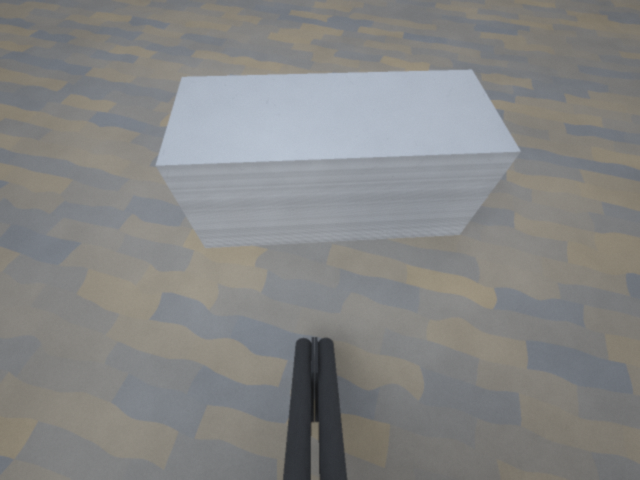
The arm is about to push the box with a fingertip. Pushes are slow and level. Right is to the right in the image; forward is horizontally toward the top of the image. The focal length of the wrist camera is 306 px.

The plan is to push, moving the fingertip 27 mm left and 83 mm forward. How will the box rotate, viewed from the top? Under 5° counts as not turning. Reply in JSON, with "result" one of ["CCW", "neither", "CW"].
{"result": "CW"}

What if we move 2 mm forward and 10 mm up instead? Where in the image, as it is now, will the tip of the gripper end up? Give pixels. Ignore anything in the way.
(314, 349)

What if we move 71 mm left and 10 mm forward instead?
(136, 332)

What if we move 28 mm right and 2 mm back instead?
(386, 365)

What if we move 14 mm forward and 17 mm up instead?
(315, 310)

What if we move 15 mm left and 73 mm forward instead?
(286, 208)
